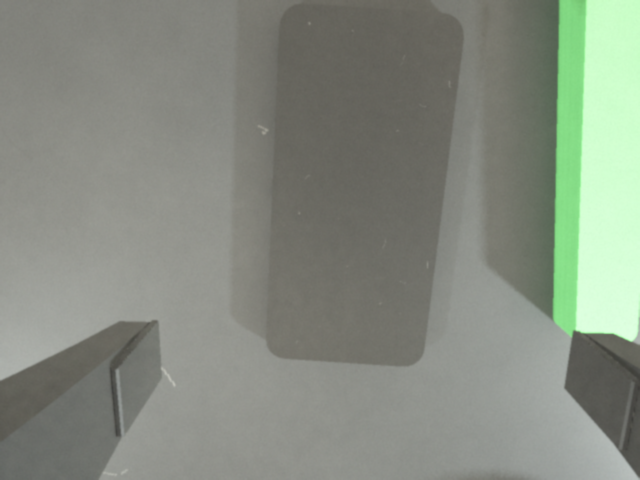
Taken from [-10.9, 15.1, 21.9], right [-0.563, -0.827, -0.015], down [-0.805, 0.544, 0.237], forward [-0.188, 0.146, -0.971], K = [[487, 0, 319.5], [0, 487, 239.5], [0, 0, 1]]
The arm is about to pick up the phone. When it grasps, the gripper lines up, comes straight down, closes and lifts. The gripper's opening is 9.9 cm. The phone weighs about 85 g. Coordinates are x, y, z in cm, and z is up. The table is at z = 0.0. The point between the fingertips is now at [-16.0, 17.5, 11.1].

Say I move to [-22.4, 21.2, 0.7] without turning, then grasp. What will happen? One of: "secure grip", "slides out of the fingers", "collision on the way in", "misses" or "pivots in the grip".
misses

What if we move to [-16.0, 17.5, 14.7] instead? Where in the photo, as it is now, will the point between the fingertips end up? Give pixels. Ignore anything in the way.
[378, 451]

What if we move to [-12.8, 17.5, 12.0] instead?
[283, 259]

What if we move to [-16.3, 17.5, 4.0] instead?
[354, 275]

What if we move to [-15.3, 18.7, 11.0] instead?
[306, 360]

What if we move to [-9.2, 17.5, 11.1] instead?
[194, 118]
